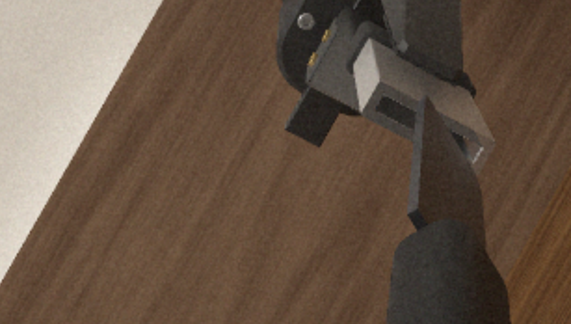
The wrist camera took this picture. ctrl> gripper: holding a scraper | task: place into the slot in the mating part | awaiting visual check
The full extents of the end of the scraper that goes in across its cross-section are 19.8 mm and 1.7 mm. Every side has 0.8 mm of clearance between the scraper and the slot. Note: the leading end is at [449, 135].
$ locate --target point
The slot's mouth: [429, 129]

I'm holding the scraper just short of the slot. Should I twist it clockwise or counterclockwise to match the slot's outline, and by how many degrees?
Counterclockwise, 29.5 degrees.

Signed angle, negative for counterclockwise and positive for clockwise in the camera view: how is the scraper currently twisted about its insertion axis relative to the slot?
29.5°

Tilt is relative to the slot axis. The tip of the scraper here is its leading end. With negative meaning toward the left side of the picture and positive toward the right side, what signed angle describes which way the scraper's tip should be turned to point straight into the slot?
-6.2°

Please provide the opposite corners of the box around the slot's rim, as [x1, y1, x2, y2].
[375, 95, 481, 161]

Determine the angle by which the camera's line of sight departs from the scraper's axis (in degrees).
17.0°

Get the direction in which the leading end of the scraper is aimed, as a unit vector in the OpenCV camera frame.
[-0.01, -0.21, 0.98]

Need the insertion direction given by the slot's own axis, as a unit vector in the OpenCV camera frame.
[-0.12, -0.20, 0.97]

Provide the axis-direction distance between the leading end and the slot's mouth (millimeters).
8 mm

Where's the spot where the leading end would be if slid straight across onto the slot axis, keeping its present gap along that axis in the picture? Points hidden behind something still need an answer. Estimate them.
[433, 141]

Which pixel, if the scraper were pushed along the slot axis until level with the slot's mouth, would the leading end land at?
[444, 123]

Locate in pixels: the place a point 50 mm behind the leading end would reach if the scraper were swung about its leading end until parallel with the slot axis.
[490, 236]
